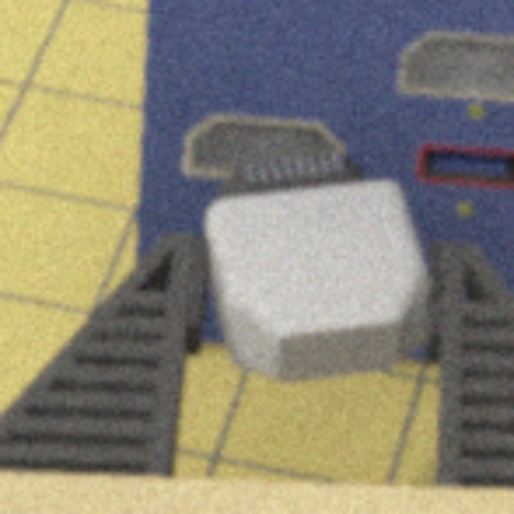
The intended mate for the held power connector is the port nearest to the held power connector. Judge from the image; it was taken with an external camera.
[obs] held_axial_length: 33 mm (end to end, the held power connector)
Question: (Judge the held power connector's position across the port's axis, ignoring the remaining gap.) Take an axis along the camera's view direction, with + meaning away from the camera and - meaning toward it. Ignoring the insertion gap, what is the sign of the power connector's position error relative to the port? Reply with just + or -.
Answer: -

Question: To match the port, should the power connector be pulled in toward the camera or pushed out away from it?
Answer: Pushed out

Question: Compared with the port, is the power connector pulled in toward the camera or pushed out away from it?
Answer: Pulled in

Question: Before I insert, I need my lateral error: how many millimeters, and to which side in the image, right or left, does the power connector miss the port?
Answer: 4 mm, right

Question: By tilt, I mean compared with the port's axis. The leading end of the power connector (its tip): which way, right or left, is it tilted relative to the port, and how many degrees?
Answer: Left, 13°

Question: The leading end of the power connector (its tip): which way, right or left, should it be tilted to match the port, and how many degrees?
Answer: Right, 13°

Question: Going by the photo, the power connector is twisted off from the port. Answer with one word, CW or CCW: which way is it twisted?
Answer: CCW

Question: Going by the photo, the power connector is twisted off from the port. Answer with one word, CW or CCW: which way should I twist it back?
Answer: CW

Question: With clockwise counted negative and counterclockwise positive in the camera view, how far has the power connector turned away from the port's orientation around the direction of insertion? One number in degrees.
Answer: +4°
